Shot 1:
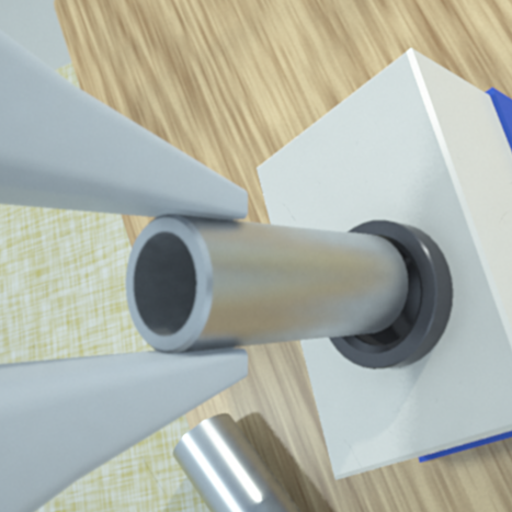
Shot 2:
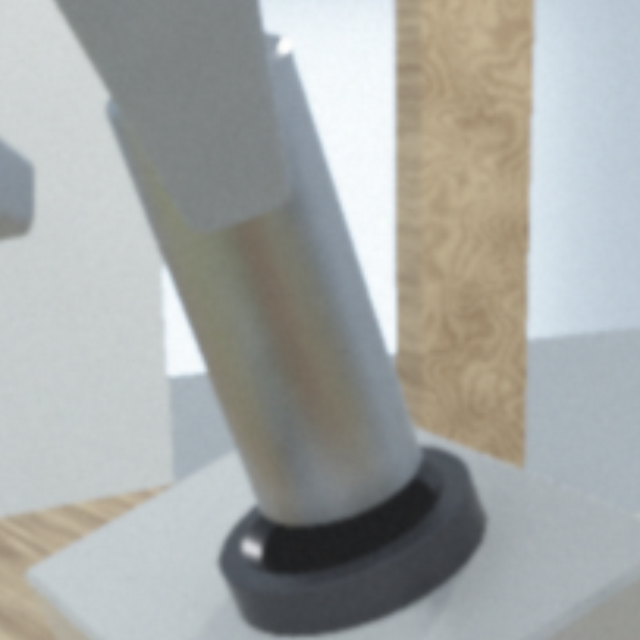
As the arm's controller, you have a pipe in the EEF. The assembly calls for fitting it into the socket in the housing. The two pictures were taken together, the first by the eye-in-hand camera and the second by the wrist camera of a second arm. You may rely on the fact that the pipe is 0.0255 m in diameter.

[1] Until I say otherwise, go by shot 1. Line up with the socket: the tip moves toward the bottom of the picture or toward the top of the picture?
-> Down

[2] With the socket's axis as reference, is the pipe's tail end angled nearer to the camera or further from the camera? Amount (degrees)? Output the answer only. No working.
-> Nearer, 3°

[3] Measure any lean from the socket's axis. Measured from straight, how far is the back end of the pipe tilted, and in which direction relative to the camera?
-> 3°, toward the camera

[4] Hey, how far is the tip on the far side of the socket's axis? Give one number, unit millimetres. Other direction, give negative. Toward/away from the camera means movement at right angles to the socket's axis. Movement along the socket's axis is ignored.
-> -1.4

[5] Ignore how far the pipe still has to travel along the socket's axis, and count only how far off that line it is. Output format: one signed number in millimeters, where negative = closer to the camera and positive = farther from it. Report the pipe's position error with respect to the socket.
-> -1.4

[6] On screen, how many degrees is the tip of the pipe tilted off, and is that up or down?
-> 3°, up

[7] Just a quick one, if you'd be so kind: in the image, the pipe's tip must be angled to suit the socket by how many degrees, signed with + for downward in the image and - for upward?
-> +3°

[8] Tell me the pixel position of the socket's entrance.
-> (372, 293)

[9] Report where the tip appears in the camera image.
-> (366, 283)

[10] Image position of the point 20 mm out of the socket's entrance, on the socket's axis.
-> (321, 290)

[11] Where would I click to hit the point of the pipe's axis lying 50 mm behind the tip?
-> (215, 283)

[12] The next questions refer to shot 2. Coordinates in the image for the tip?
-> (338, 476)

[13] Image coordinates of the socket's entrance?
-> (341, 514)

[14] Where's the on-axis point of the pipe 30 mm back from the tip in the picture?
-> (274, 294)

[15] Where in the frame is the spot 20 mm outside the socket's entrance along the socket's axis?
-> (293, 396)

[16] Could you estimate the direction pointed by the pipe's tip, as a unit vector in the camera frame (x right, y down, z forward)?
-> [0.31, 0.80, 0.51]

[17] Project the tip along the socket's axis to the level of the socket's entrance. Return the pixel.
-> (349, 503)

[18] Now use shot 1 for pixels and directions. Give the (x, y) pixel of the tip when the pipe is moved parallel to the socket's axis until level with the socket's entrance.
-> (377, 284)
